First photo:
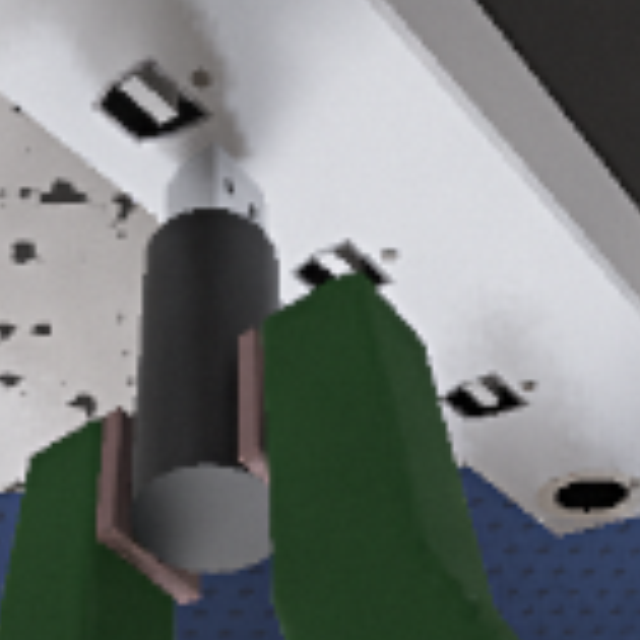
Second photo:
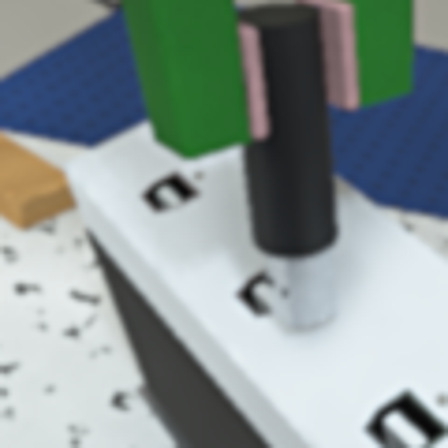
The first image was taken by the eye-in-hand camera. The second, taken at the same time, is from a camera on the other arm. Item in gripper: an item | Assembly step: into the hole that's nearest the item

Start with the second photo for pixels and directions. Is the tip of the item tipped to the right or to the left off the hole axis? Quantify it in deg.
6° left
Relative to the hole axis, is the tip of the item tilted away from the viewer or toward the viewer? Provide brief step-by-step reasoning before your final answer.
If it were straight, the item would be seen about 44° from end-on
It's seen about 59° from end-on
Its rear end leans 59 - 44 = 15° away from the viewer, so its tip points toward the viewer
=> Toward
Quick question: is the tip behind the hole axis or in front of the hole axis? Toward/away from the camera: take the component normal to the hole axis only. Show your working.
The second photo: tip at (302, 312), hole at (268, 292)
The first photo: tip at (211, 185), hole at (147, 106)
Let g be the gap along the axis, d the offset away from the second photo's camera, and s the offset to the right in the second photo
s ≈ 4.3 mm
In the second photo it looks -4.0 mm out along the axis: 0.71 g + 0.7 d - 0.01 s = -4.0
In the first photo it looks 7.0 mm out along the axis: 0.73 g - 0.64 d - 0.23 s = 7.0
Solving: g = 3.2 mm, d = -8.9 mm
=> In front
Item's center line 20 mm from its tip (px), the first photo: (211, 314)
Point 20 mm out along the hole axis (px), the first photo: (132, 275)
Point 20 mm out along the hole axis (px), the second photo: (244, 195)
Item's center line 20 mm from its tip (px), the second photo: (290, 188)
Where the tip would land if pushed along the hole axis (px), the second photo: (305, 327)
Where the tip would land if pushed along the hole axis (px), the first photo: (213, 161)
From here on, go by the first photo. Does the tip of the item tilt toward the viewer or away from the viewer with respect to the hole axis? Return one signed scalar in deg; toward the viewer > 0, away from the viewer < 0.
-16
